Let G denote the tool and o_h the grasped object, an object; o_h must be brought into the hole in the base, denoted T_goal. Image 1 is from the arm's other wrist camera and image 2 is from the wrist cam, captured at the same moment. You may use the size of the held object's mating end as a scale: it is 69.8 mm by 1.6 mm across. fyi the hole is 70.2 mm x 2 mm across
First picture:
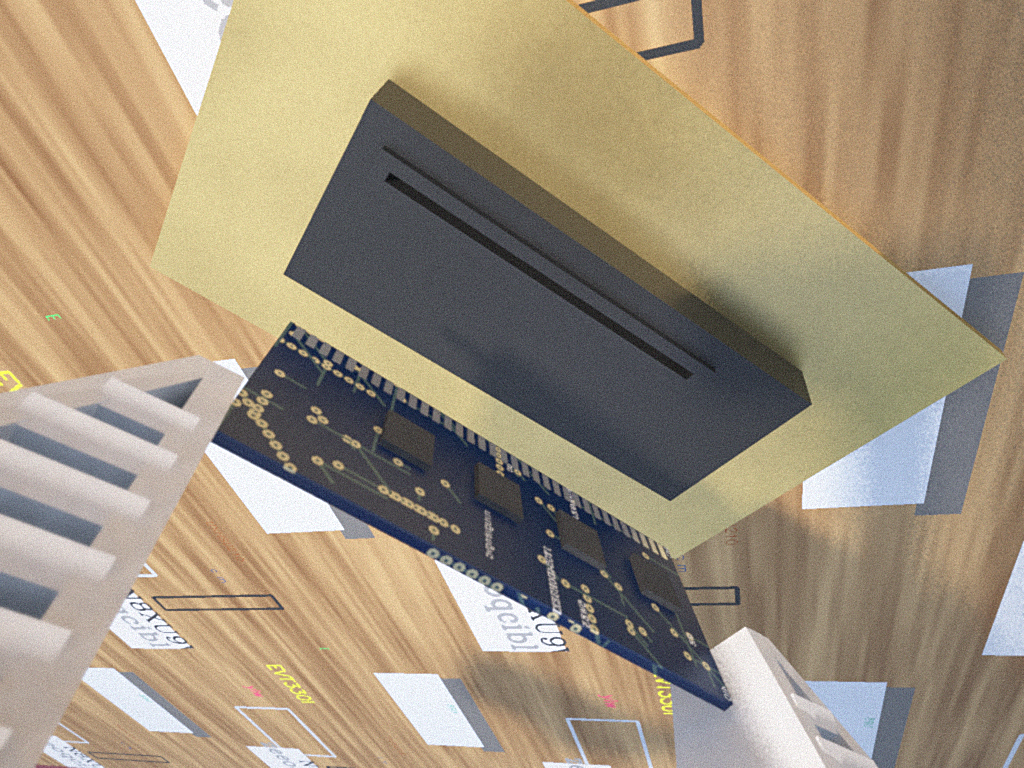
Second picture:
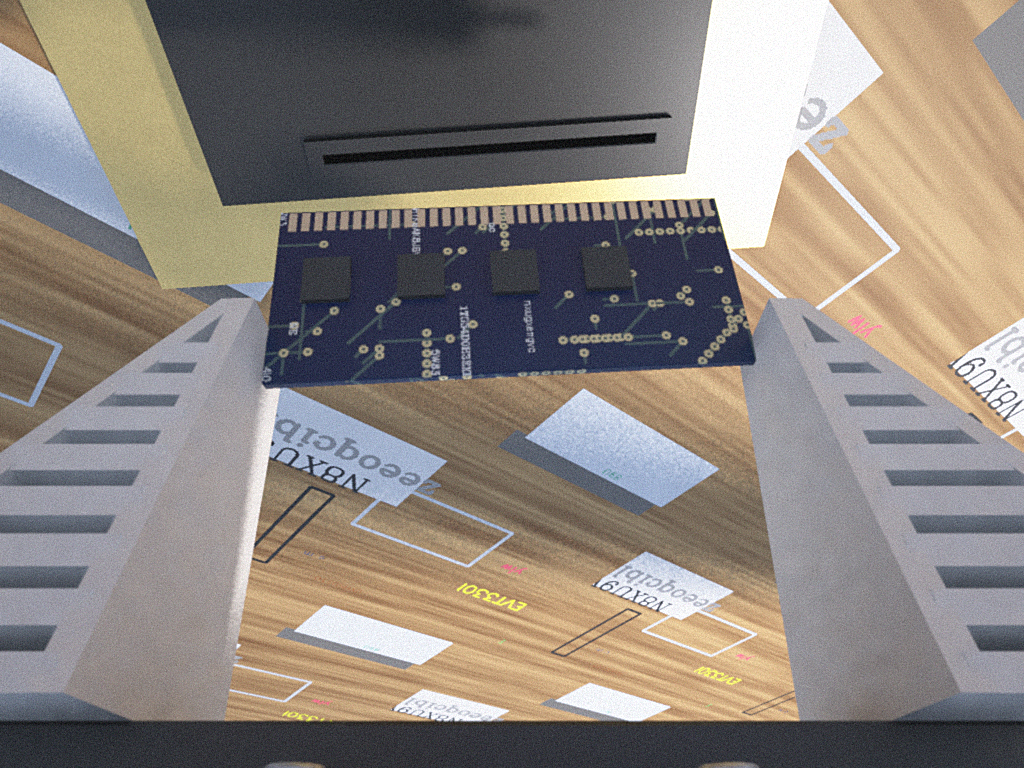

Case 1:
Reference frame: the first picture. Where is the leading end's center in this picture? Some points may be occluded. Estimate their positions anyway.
(495, 449)
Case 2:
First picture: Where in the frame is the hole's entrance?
(550, 285)
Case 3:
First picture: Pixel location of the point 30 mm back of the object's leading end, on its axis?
(505, 587)
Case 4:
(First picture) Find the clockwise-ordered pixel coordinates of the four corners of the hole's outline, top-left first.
(394, 176), (690, 372), (683, 378), (389, 185)
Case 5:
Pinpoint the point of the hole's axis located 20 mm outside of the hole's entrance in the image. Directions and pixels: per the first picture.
(538, 350)
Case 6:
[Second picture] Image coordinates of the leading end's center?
(501, 207)
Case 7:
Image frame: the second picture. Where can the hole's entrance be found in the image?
(490, 149)
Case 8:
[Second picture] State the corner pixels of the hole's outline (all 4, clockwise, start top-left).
(326, 155), (651, 133), (650, 142), (328, 164)
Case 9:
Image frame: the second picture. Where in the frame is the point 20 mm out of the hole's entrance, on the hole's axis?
(495, 195)
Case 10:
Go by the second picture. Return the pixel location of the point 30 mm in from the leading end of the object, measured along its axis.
(514, 371)
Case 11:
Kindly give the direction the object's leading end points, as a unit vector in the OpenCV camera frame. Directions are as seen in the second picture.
[-0.07, -0.89, 0.45]
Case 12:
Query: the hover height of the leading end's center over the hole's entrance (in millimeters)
38.0 mm
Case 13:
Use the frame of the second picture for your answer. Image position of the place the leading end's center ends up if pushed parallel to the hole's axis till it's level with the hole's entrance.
(490, 114)
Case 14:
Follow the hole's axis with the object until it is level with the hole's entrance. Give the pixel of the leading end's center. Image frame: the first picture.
(526, 308)
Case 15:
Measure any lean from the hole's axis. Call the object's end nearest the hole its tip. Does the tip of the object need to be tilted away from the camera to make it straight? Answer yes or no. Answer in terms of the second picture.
yes
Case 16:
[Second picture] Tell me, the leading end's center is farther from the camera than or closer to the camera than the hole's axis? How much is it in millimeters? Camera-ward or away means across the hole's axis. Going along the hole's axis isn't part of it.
closer, 7.2 mm
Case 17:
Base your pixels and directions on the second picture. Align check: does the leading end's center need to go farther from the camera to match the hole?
yes
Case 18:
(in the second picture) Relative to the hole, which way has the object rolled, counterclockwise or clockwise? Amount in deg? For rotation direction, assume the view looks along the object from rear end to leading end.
clockwise, 2 degrees
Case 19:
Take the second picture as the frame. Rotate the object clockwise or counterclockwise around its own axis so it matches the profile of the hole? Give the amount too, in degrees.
counterclockwise, 2 degrees
